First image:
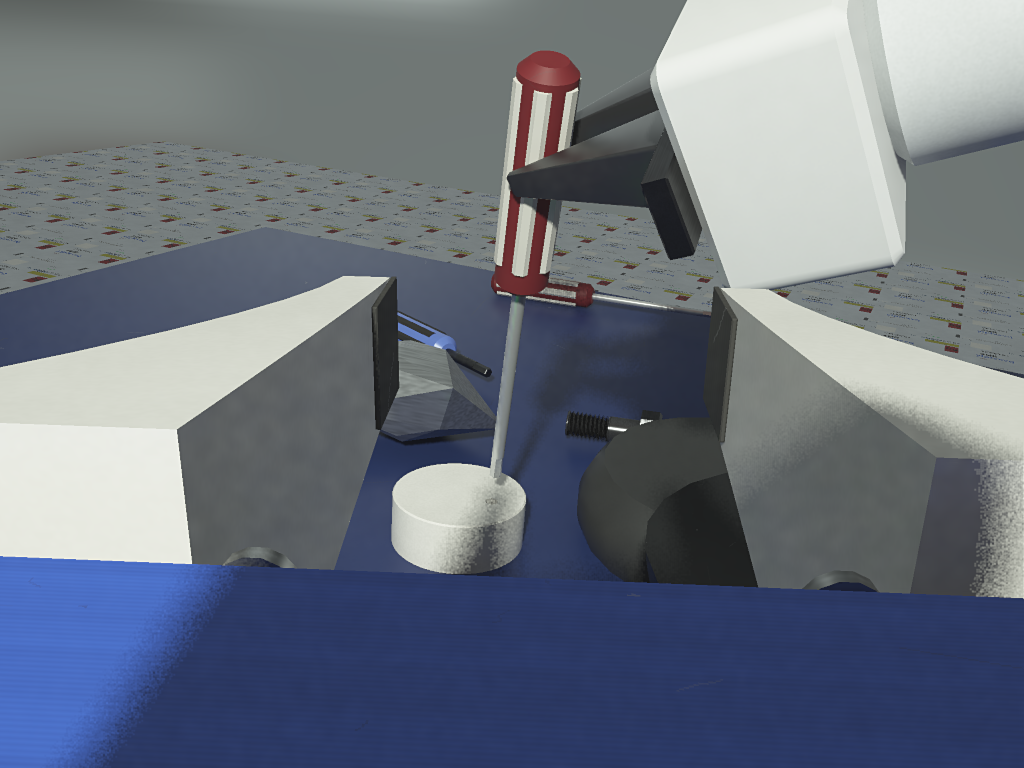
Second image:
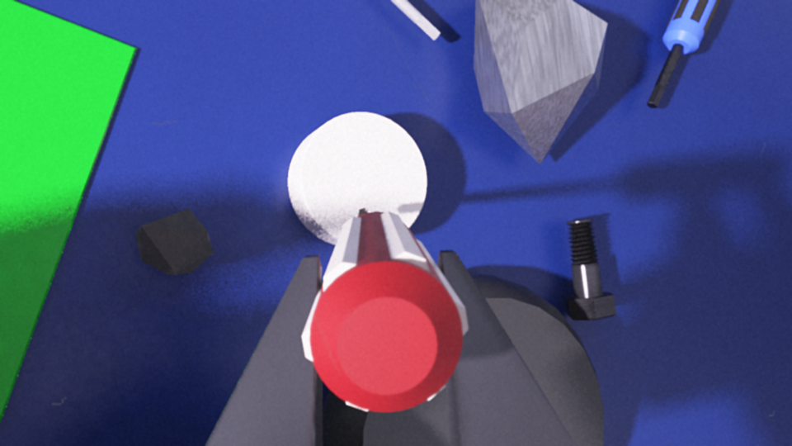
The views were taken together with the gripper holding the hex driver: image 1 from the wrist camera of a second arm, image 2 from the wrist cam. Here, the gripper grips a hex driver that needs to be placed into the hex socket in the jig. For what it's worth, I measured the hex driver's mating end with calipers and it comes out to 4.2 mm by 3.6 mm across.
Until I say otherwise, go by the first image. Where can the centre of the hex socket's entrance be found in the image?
[491, 501]

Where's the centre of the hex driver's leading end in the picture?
[495, 474]

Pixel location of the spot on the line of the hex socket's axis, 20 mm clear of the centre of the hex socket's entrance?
[495, 450]

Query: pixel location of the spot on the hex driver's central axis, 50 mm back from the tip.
[509, 368]

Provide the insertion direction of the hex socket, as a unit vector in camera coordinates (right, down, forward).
[-0.07, 0.93, 0.37]

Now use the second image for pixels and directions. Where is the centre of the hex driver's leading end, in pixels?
[372, 214]

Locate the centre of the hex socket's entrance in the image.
[364, 213]

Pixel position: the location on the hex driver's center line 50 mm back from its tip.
[374, 230]

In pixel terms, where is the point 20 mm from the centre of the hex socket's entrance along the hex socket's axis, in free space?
[384, 209]

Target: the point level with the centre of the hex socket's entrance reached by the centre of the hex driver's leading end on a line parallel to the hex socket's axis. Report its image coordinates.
[362, 216]

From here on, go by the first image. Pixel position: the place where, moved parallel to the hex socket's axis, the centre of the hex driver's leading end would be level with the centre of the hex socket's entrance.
[493, 502]

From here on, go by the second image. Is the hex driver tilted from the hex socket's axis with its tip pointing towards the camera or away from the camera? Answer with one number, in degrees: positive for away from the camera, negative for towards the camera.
21

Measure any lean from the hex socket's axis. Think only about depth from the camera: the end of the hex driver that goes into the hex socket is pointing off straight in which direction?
Away from the camera

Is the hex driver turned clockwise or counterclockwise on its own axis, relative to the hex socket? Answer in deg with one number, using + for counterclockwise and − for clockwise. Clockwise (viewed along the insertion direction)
-18

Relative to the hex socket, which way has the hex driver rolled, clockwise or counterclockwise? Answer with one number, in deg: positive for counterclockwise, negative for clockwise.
-18

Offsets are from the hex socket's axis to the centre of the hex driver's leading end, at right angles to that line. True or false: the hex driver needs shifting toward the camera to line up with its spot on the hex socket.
False

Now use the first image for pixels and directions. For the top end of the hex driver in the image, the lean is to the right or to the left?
right
